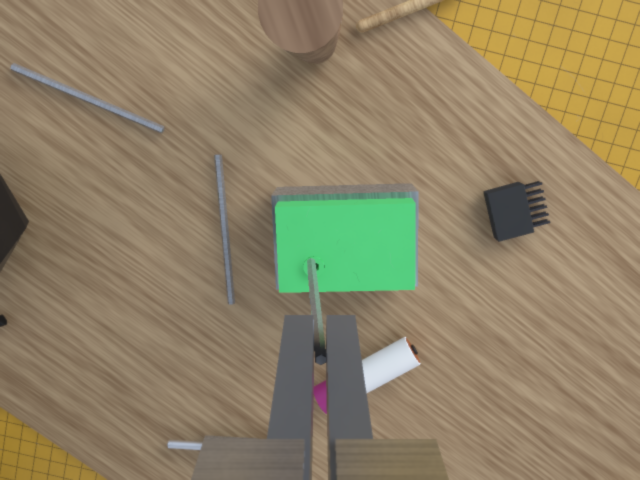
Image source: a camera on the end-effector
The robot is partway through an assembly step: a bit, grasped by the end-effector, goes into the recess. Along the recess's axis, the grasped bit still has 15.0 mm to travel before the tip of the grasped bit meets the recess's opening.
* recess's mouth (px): [313, 267]
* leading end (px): [311, 261]
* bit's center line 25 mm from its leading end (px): [313, 290]
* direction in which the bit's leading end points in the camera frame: [-0.05, -0.34, 0.94]
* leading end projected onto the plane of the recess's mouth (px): [312, 251]
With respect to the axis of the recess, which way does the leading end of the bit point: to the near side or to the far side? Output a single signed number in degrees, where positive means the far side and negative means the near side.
-6
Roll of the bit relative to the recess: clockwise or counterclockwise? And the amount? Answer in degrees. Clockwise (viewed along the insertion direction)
Unclear from this view: probably between 22° clockwise and 6° counterclockwise. A closer look or another angle would help.
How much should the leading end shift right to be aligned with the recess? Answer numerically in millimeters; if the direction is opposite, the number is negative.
1
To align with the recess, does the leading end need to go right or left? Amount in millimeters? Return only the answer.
right, 1 mm
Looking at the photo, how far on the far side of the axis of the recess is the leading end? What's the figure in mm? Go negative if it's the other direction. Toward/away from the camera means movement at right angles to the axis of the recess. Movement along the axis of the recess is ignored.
-6
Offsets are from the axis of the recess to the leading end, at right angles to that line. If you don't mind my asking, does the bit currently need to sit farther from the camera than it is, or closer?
farther
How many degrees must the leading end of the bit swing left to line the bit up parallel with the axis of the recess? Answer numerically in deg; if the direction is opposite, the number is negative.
-6
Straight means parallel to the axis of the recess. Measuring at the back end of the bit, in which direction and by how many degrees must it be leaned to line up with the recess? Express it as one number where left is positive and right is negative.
+6°
